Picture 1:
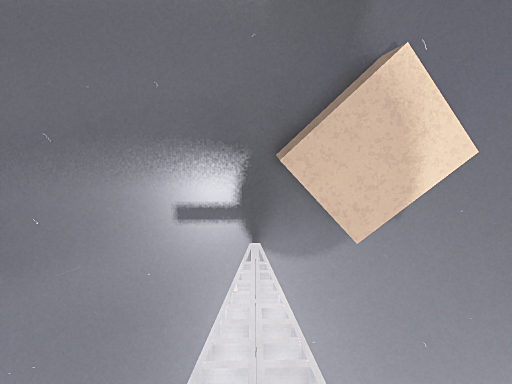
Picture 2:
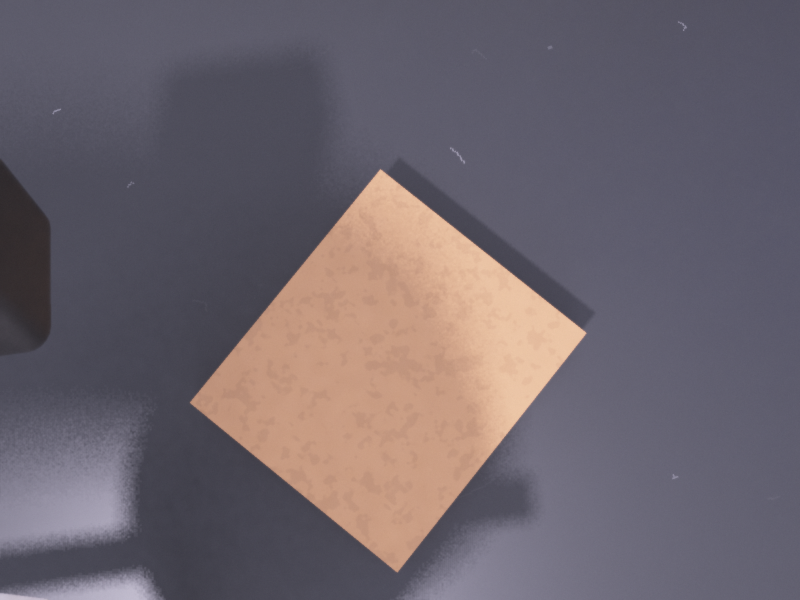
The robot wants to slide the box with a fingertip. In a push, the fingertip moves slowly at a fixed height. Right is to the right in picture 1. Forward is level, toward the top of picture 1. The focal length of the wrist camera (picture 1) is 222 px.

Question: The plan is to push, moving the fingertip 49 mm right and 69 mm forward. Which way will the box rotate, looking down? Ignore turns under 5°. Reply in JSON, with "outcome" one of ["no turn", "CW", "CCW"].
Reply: {"outcome": "CW"}

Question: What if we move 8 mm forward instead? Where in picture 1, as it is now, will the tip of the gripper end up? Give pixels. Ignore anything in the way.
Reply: (254, 239)

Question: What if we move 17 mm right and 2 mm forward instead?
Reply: (280, 246)

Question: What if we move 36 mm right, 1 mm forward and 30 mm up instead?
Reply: (320, 276)

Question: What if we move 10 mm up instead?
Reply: (255, 257)
